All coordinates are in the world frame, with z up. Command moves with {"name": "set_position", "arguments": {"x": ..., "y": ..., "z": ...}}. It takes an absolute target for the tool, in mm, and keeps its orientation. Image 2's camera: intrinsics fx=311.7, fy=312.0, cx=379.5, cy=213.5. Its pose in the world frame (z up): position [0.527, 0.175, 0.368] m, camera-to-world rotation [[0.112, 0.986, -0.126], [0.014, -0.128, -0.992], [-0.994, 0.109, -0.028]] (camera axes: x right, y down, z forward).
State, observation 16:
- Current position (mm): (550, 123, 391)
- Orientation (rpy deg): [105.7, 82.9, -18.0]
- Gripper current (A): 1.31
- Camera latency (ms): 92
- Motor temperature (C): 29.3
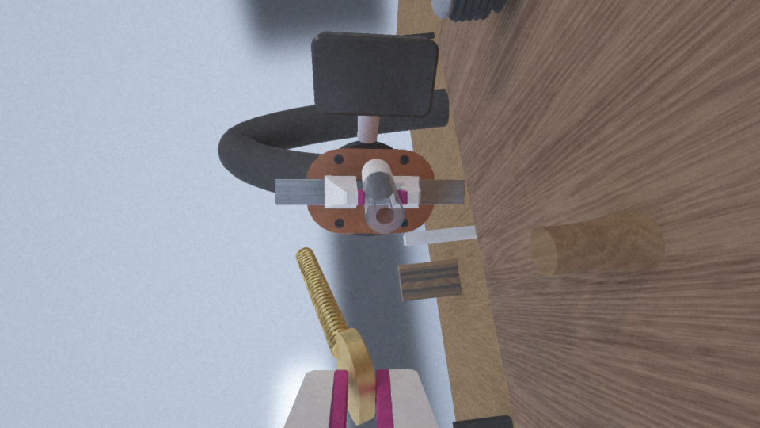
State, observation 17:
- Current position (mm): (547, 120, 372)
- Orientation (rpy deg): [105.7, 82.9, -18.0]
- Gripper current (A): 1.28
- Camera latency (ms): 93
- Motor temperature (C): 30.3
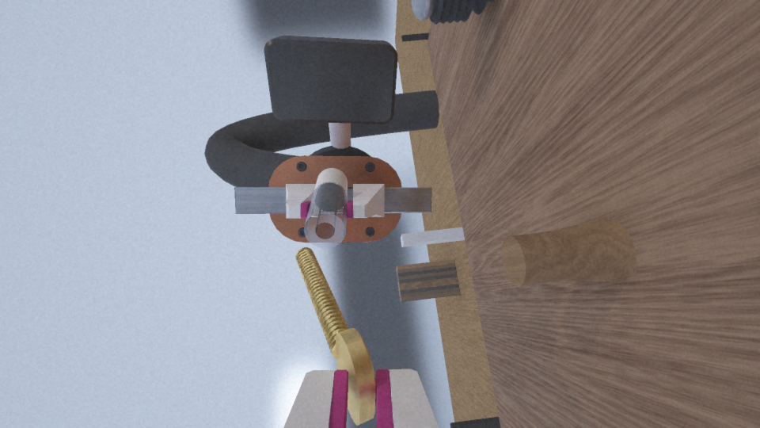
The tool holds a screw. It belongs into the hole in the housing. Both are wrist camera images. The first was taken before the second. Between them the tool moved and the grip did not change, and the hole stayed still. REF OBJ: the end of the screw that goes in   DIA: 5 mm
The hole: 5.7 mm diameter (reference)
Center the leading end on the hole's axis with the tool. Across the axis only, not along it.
{"name": "set_position", "arguments": {"x": 546, "y": 121, "z": 367}}
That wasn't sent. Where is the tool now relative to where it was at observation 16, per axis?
(-3, -3, -19)
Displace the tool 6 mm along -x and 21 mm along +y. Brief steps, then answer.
Now at (547, 120, 372)
Move by (-6, 21, 0)
x: 547 - 6 = 541
y: 120 + 21 = 141
z: 372 + 0 = 372
Final answer: {"name": "set_position", "arguments": {"x": 541, "y": 141, "z": 372}}
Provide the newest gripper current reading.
1.28 A
